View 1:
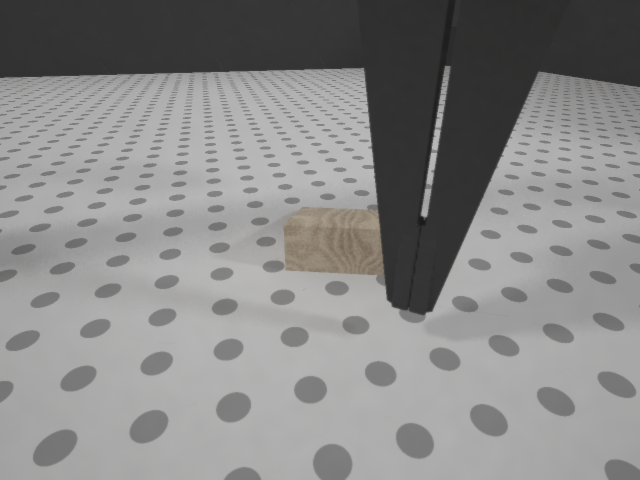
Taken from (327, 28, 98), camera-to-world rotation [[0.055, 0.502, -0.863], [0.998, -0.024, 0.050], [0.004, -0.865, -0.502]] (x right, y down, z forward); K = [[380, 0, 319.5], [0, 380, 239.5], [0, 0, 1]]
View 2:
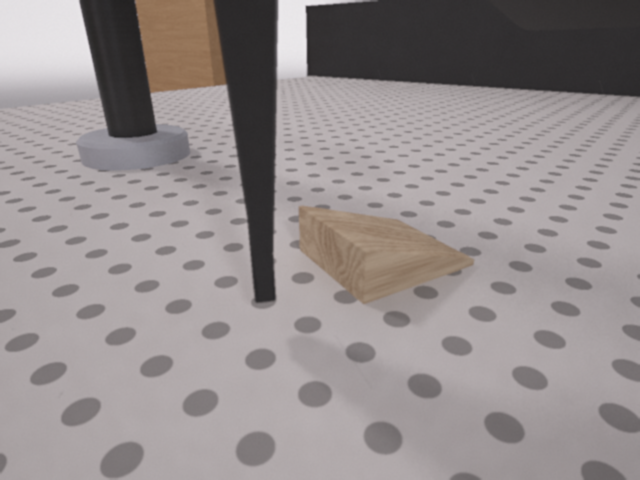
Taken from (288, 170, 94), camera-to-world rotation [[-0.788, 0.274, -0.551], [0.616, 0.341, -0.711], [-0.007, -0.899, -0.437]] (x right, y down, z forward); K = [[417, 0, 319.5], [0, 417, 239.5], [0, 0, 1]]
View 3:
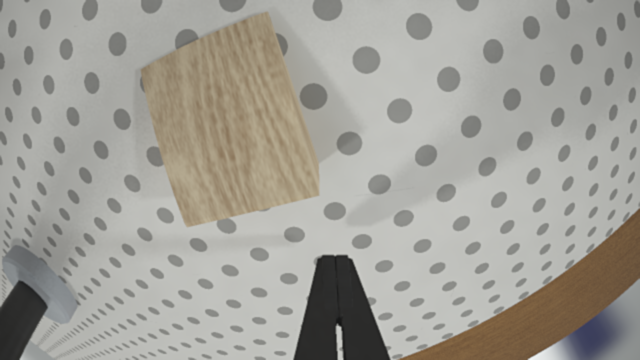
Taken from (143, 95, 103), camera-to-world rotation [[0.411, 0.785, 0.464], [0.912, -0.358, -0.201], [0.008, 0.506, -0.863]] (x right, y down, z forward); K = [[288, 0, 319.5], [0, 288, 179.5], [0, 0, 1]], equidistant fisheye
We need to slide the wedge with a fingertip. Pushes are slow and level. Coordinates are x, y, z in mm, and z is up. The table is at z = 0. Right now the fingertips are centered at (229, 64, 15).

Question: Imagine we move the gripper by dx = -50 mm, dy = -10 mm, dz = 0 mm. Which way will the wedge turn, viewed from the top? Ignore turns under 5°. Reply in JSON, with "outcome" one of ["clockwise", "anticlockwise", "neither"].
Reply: {"outcome": "neither"}

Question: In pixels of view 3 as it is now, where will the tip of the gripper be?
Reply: (253, 176)
